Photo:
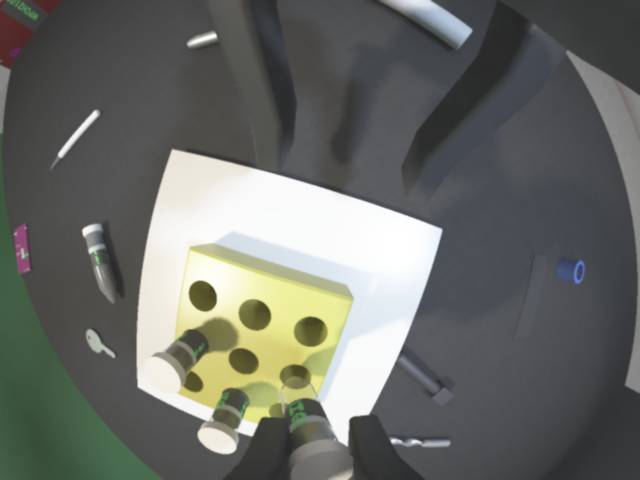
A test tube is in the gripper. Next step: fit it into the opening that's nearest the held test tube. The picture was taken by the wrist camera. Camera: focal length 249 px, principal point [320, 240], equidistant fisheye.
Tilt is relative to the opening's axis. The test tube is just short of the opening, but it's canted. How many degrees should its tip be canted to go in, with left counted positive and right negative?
-11°
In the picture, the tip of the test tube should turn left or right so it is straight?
right
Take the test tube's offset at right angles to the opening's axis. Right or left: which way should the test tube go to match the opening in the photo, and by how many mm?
Right, 1 mm
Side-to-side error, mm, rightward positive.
-1 mm
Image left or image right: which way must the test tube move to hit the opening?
Image right
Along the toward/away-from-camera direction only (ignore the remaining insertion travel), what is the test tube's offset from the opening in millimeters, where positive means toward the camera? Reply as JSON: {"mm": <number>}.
{"mm": 3}
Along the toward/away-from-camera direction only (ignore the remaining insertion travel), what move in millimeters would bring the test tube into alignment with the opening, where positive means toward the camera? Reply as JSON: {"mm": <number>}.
{"mm": -3}
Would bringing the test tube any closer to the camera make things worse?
Yes
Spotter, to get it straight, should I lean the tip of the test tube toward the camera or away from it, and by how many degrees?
Toward the camera, 8°
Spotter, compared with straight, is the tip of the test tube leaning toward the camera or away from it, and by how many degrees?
Away from the camera, 8°
